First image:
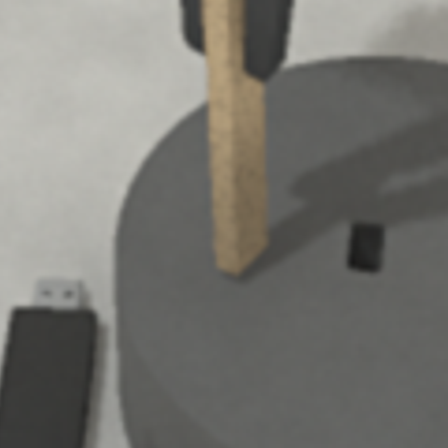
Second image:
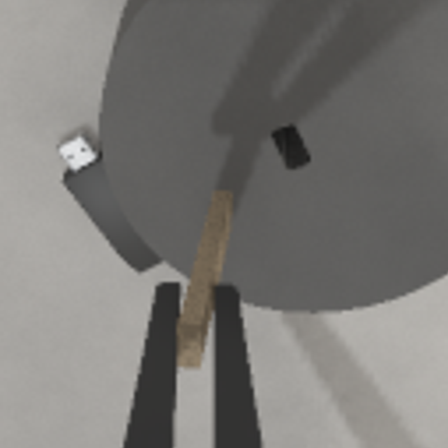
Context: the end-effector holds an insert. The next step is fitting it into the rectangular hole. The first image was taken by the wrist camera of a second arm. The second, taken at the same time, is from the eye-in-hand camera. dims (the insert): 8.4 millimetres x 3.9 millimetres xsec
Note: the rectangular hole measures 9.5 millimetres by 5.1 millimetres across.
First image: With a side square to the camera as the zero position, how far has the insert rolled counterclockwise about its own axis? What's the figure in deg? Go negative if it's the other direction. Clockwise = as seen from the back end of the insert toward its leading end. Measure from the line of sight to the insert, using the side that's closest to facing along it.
-35.3

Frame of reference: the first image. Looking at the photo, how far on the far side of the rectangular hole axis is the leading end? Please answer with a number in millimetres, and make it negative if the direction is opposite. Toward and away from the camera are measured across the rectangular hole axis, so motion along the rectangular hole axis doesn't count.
-5.4

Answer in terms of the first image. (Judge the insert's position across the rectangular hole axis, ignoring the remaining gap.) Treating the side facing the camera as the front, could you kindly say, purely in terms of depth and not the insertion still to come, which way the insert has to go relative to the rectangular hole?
Toward the back

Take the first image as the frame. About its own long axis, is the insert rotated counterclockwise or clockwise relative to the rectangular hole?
Clockwise

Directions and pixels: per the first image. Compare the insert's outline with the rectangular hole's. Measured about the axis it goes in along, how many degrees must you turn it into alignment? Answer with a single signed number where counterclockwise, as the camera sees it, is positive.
+25.4 degrees

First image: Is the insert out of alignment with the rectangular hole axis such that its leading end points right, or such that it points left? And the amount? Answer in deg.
3.9° right

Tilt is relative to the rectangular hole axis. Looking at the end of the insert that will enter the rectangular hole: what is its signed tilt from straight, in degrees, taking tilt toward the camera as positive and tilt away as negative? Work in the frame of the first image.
7.3°
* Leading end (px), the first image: (242, 253)
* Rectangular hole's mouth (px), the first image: (366, 246)
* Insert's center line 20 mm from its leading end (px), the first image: (237, 142)
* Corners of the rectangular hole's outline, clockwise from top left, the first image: (352, 220), (385, 224), (381, 273), (346, 268)
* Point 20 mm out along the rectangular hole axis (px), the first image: (377, 149)
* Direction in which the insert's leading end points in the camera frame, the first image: [0.03, 0.85, 0.52]
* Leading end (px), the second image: (222, 209)
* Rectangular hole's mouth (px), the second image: (291, 148)
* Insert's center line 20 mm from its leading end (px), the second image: (210, 258)
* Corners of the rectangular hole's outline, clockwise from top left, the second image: (270, 133), (294, 123), (312, 163), (288, 172)
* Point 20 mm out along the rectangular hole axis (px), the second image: (299, 201)
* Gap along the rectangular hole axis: 2.1 mm
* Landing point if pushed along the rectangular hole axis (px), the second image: (222, 204)
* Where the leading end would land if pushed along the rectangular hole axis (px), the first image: (241, 263)

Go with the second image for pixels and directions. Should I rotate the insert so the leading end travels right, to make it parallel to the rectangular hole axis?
No

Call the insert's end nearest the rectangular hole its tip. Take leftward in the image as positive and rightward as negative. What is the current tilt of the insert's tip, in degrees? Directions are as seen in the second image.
-6.3°

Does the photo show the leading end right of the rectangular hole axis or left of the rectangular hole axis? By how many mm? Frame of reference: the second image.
14.6 mm left

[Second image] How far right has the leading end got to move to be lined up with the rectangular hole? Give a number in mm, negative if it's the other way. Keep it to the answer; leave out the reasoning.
14.6

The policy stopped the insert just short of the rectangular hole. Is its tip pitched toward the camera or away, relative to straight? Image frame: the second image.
Its tip is pitched away from the camera.
